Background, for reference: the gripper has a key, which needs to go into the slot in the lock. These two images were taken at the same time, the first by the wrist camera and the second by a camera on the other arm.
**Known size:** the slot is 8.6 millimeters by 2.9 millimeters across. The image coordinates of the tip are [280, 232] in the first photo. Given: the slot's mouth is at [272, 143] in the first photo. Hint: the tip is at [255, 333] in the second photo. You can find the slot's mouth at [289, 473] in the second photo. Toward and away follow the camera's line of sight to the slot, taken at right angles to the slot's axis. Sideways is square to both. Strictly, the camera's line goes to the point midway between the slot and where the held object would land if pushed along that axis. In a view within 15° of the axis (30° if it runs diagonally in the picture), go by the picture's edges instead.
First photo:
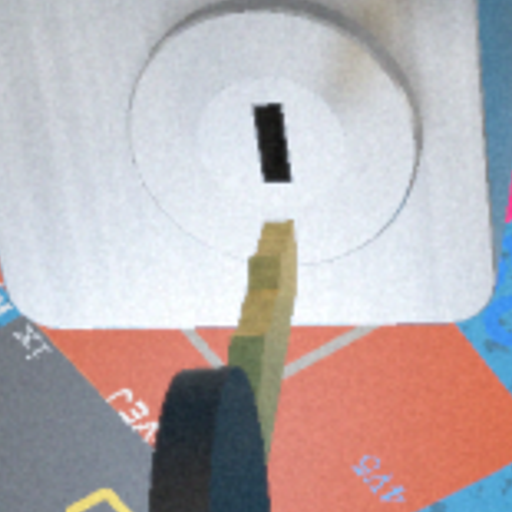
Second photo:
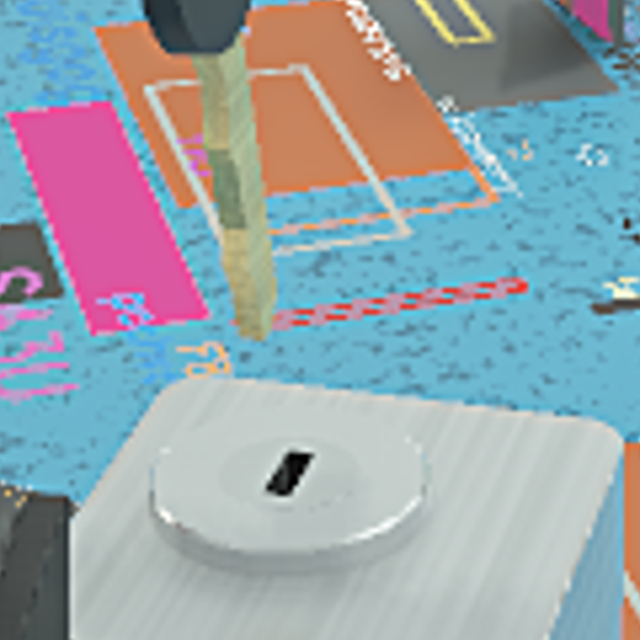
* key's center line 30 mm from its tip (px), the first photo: [240, 431]
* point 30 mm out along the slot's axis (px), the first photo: [202, 311]
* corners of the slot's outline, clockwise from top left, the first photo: [251, 103], [282, 103], [292, 182], [263, 182]
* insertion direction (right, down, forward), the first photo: [0.01, -0.47, 0.88]
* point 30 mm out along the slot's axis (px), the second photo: [278, 208]
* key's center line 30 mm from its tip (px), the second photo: [216, 59]
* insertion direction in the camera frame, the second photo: [0.01, 0.92, 0.39]
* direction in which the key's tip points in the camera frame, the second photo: [0.10, 0.92, 0.38]
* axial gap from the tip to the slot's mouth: 14.9 mm
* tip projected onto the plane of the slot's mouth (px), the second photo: [261, 462]
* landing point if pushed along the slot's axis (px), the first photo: [308, 155]
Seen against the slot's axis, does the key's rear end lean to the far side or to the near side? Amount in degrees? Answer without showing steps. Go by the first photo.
near side, 3°
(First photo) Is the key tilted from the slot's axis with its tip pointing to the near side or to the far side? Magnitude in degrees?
far side, 3°
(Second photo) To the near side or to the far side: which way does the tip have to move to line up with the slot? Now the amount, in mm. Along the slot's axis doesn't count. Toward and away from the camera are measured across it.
near side, 2.4 mm
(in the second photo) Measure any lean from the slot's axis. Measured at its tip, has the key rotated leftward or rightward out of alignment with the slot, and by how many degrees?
Rightward, 5°
